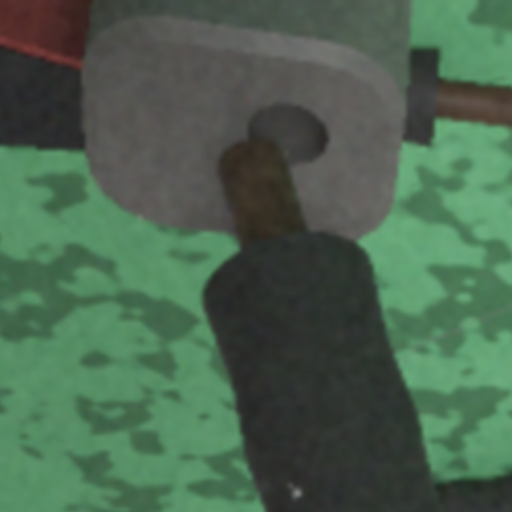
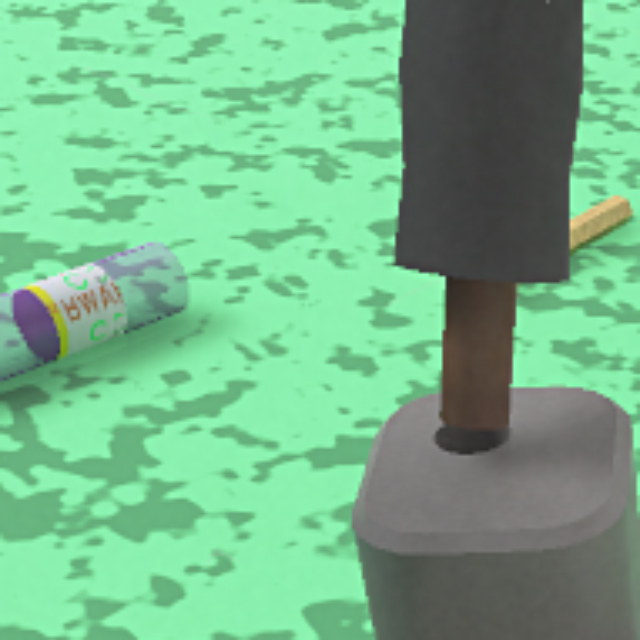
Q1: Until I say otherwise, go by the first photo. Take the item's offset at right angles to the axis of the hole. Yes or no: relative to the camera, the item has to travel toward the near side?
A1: Yes
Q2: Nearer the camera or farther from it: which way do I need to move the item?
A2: Nearer the camera.
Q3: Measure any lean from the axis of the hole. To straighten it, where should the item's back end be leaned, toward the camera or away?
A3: It should be leaned toward the camera.
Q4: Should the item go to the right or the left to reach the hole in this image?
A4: The right
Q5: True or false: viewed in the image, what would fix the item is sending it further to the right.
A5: True
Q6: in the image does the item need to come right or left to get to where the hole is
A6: right
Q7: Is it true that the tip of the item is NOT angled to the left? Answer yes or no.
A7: no
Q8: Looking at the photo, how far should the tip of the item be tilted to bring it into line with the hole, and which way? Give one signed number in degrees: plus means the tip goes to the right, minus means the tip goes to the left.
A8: 19.0°
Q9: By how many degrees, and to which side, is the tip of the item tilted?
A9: 19.0° to the left
